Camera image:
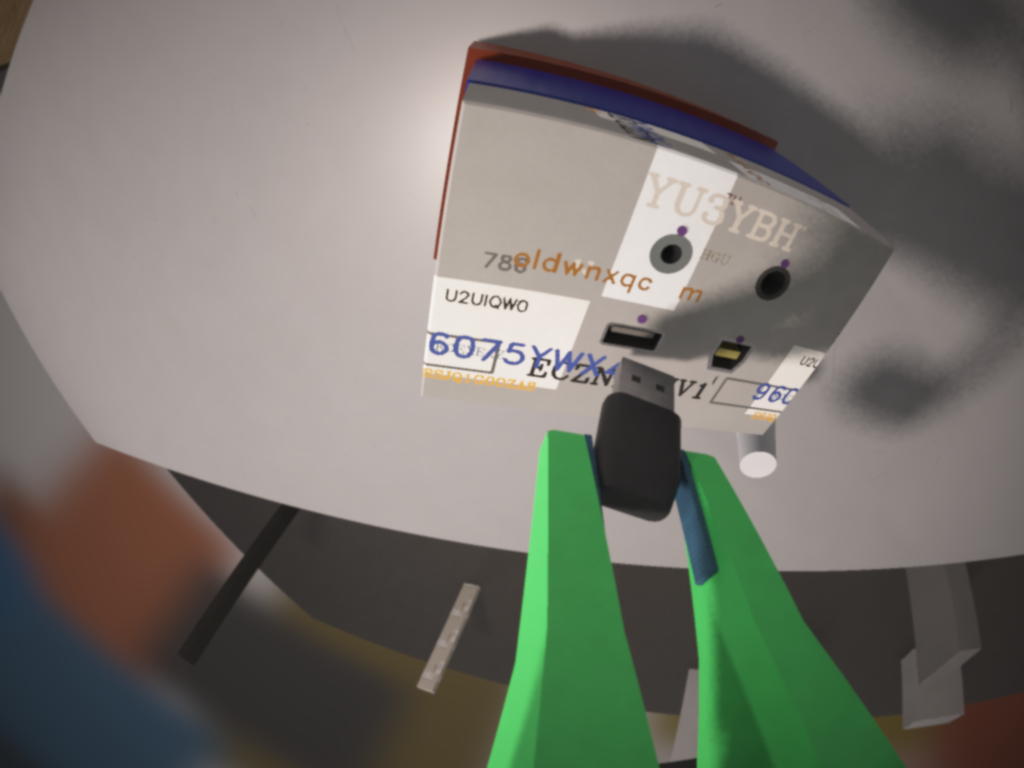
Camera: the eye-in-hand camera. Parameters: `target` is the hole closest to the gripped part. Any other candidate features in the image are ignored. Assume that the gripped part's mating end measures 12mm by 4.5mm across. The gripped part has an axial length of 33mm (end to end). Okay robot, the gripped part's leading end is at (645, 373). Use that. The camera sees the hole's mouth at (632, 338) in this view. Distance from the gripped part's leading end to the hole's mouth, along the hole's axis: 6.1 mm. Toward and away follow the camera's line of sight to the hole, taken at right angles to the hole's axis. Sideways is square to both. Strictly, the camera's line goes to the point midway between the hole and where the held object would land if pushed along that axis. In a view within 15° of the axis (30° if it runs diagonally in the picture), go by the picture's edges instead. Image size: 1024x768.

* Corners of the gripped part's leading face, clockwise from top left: (622, 355), (675, 376), (666, 390), (614, 371)
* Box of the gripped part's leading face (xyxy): [614, 355, 675, 390]
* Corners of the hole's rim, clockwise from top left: (609, 324), (662, 333), (654, 351), (601, 342)
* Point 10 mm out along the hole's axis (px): (643, 370)
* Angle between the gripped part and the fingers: 14 degrees
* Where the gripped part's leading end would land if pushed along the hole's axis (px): (638, 354)
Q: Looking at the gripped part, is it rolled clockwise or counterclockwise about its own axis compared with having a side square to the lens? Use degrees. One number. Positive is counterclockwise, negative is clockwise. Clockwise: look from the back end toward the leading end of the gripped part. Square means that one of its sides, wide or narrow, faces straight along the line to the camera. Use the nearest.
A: -21
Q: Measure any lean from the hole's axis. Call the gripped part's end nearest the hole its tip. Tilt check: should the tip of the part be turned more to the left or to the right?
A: left
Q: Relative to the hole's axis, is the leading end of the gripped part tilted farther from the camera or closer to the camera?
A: Farther
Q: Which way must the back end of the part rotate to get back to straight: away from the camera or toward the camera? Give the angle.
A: Away from the camera, 10°
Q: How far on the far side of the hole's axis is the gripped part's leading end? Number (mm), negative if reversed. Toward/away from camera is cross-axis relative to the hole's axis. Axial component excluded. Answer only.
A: 5.1
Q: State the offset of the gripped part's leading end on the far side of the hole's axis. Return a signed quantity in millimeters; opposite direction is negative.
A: 5.1
